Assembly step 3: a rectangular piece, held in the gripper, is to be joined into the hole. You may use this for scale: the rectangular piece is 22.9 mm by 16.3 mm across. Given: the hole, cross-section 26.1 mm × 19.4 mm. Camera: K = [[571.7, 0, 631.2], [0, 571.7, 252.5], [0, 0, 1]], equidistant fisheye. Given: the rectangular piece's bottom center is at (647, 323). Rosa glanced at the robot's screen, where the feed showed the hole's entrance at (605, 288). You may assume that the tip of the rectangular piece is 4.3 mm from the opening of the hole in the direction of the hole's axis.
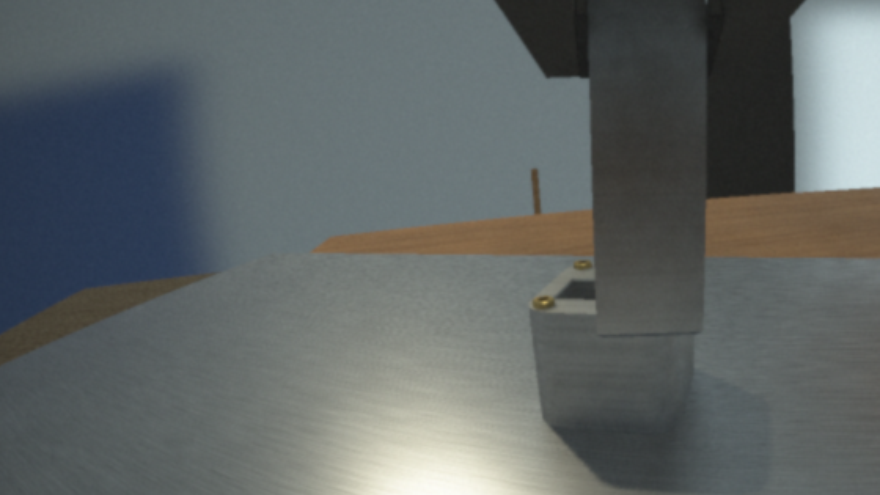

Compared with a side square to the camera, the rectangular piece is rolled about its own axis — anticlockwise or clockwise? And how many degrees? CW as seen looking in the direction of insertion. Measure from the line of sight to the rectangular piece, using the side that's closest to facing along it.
Anticlockwise, 4°
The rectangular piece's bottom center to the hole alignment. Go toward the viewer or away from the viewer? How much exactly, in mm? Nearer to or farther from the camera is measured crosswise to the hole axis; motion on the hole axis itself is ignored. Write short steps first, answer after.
Bottom at (647, 323), hole at (605, 288)
Gap along the axis ≈ 4.3 mm
Pushed straight in, it lands at (648, 341)
Its miss has a component of 53.9 px toward the viewer
Scale that way ≈ 1.29 px/mm
Offset = 53.9 / 1.29 = 41.8 mm
So: Away, 41.8 mm
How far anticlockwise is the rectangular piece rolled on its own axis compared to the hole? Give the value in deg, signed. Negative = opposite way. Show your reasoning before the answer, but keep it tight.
Across its bottom, its midline runs from (602, 325) to (692, 322)
Matched to the hole, that would run from (604, 321) to (692, 326)
So it's rolled about 14° anticlockwise
So: 14
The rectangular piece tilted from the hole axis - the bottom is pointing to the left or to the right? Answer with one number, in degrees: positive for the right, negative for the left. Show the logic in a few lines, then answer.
Bottom at (647, 323)
50 mm back along its center line: (645, 100)
If it were straight, that would be at (637, 100)
The difference has a component of 8.4 px to the right
At about 4.75 px/mm, that's 8.4 / 4.75 = 1.8 mm
Its top leans asin(1.8 / 50) = 2° that way, so its bottom points to the left
So: -2
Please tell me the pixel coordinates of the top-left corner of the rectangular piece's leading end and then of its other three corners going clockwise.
(603, 314), (688, 311), (696, 334), (602, 337)
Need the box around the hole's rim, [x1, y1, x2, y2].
[553, 278, 653, 300]
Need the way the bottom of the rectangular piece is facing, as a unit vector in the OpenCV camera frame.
[0.01, 0.96, 0.27]
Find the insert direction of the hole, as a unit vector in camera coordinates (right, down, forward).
[0.05, 0.97, 0.25]
